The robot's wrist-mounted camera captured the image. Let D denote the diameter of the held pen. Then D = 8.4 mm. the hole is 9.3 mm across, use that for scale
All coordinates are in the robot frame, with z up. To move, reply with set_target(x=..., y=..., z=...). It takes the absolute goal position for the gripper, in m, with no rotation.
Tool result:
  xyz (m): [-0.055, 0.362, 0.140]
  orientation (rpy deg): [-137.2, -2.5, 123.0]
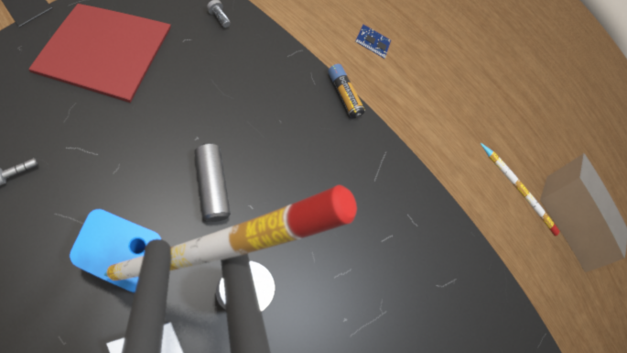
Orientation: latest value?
[-137.2, -2.5, 123.0]
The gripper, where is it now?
[-0.055, 0.362, 0.140]
